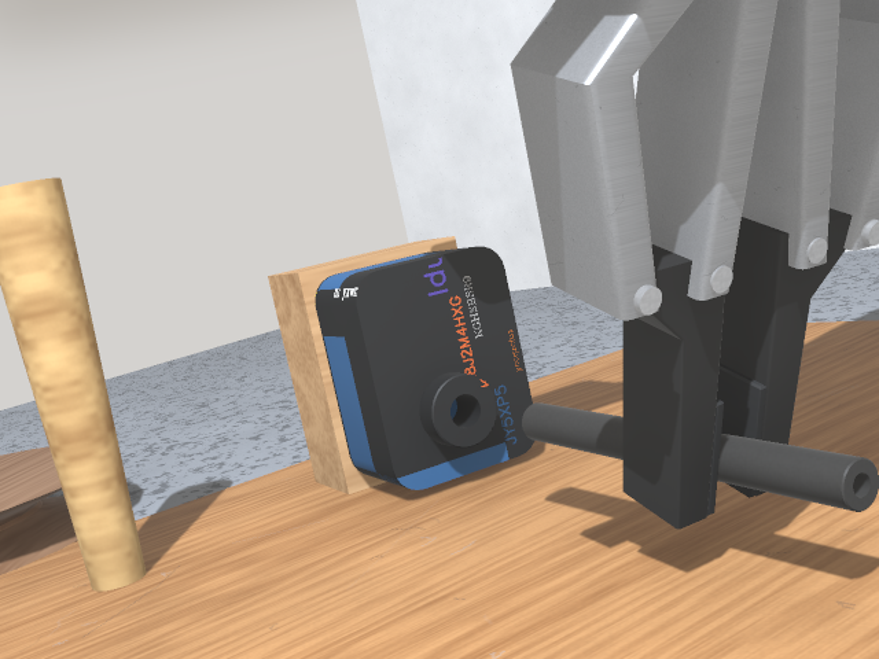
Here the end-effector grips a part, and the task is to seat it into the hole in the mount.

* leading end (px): [537, 421]
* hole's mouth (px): [465, 411]
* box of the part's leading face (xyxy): [521, 402, 553, 440]
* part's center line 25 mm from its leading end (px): [604, 434]
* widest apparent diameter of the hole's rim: 34 px
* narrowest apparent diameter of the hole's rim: 30 px
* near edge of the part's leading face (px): [522, 419]
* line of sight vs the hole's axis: 29°
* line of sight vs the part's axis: 35°
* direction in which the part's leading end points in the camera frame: [-0.49, -0.04, 0.87]
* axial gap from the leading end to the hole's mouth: 41.7 mm
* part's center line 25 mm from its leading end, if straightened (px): [600, 431]
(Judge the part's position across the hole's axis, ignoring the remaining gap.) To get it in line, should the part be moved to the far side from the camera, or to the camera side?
To the far side from the camera, 3.4 mm.
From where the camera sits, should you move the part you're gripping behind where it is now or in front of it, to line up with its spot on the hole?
Behind
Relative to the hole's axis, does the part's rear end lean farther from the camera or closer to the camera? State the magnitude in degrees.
3° farther
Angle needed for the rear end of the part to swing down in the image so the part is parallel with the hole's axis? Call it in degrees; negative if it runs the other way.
-1
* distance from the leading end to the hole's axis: 3.4 mm
